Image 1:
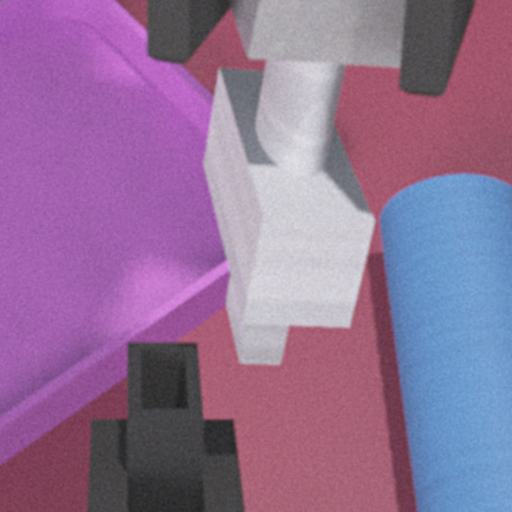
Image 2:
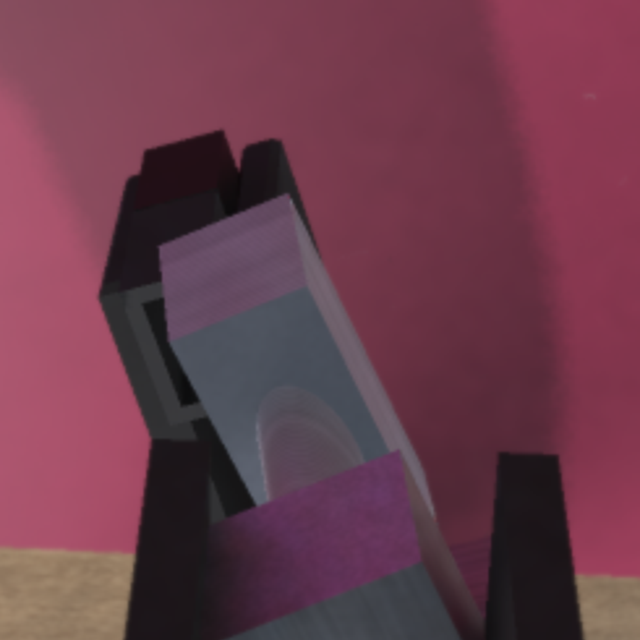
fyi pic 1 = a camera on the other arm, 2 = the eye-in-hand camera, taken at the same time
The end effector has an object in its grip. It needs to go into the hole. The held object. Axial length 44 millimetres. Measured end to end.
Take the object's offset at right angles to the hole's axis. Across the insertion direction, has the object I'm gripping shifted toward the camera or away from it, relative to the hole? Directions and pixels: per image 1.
It has shifted away from the camera.
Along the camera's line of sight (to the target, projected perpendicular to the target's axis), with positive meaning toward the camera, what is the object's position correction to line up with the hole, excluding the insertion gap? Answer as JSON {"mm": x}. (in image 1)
{"mm": 6}
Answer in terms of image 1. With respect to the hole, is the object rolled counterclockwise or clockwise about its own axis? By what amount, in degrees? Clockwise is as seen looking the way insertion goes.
counterclockwise, 5.2 degrees
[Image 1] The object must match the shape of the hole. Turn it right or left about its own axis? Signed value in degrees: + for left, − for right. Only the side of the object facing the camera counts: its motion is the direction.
+5.2
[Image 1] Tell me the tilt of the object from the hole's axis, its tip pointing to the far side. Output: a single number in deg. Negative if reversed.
+4.7
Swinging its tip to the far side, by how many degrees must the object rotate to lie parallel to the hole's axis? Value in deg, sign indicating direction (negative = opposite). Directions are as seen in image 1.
-4.7
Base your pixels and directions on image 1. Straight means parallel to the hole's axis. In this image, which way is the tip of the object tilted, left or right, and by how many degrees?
Left, 6.7 degrees
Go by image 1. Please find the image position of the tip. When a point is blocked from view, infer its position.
(252, 334)
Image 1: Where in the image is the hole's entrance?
(163, 378)
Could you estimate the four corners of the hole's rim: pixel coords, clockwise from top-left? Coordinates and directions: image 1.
(140, 349), (184, 349), (188, 408), (141, 408)
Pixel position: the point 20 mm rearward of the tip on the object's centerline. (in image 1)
(285, 165)
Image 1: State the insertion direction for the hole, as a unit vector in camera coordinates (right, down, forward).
[0.00, 0.91, 0.41]
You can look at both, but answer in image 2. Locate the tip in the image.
(278, 271)
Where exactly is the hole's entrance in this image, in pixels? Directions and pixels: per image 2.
(188, 348)
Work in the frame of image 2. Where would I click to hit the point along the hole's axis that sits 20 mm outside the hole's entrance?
(170, 504)
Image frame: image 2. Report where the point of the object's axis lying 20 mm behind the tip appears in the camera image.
(309, 434)
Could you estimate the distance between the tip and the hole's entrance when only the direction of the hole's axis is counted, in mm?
1 mm
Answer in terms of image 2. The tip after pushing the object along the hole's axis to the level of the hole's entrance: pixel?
(278, 261)
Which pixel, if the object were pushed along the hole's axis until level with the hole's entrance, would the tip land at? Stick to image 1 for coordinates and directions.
(251, 347)
